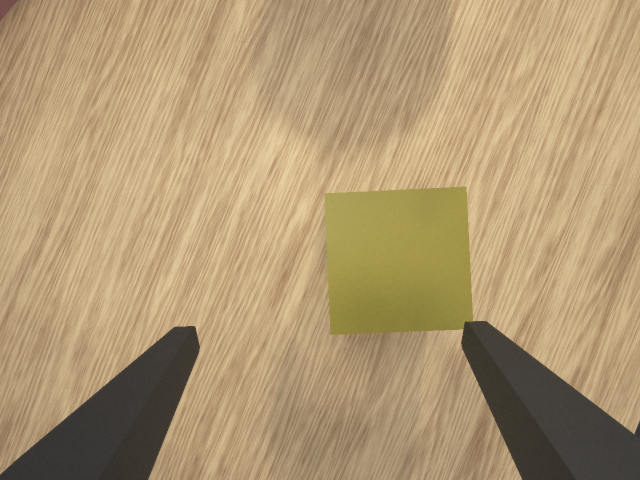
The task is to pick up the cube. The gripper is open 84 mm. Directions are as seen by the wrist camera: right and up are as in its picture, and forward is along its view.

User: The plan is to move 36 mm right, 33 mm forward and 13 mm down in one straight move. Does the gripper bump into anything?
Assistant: No

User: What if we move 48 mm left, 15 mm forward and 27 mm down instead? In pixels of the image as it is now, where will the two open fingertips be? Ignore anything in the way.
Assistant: (79, 400) and (311, 397)

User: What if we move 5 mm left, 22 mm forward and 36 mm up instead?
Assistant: (203, 227) and (424, 222)

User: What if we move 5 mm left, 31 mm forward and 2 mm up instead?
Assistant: (212, 310) and (419, 306)

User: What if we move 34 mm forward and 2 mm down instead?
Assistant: (226, 319) and (428, 315)

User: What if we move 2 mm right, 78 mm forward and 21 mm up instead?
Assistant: (251, 258) and (406, 255)

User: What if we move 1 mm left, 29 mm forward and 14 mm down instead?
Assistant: (220, 350) and (430, 347)

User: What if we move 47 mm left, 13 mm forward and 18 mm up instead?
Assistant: (77, 275) and (313, 270)
